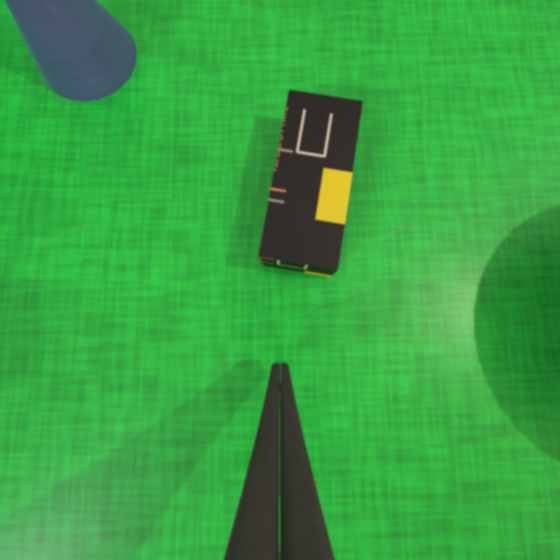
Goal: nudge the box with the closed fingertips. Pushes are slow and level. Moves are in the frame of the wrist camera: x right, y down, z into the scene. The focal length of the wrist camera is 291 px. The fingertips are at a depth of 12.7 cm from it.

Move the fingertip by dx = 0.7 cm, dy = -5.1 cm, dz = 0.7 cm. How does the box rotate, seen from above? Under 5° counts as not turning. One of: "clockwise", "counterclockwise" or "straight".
straight

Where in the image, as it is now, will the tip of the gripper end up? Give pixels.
(294, 253)
